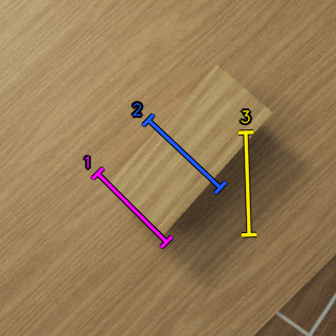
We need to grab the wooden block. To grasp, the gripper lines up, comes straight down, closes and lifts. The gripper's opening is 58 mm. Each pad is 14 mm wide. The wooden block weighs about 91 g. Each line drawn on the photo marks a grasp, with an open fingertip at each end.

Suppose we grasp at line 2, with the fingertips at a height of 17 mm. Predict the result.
It's held firmly, and lifts cleanly.
